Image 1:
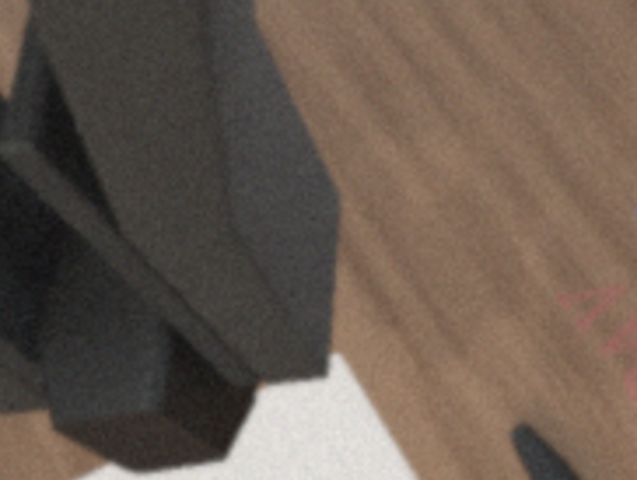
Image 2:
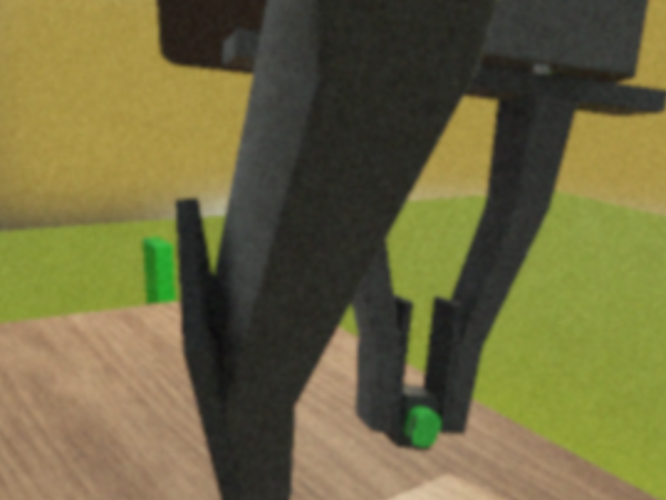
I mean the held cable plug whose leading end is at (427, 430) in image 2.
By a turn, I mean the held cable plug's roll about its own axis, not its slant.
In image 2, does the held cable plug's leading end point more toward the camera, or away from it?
toward
